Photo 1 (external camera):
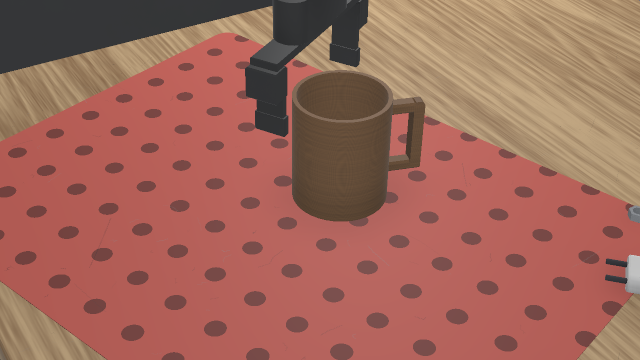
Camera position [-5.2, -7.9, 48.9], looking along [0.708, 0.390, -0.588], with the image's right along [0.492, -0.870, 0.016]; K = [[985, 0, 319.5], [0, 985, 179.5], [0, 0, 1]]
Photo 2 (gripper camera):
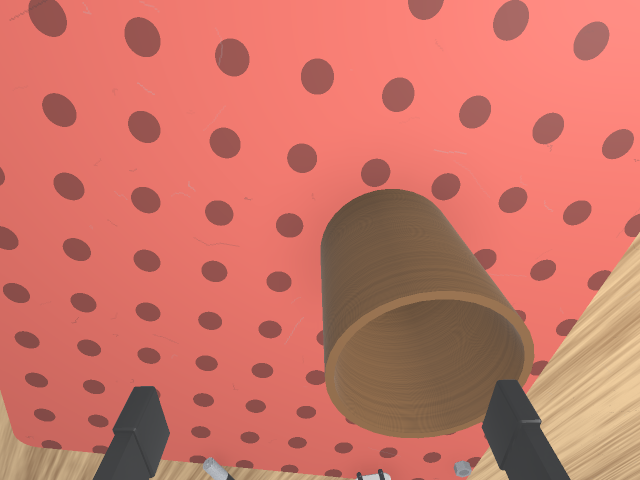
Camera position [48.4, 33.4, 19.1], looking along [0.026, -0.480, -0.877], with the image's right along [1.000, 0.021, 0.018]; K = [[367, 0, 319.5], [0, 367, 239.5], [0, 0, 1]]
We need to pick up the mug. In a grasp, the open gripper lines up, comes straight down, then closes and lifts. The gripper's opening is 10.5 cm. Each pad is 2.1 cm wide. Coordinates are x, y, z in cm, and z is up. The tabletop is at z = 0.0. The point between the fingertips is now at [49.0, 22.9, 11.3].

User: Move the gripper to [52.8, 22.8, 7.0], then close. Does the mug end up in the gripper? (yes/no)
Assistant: yes

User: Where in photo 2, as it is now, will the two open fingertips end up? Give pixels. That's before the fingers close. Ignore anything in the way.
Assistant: [288, 324] and [532, 320]

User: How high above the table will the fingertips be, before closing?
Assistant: 7.0 cm

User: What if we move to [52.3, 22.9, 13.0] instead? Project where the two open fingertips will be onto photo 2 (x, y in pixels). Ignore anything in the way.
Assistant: [260, 465] and [628, 457]

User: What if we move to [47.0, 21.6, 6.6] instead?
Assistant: [161, 336] and [395, 332]

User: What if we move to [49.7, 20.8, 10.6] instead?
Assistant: [199, 432] and [485, 426]
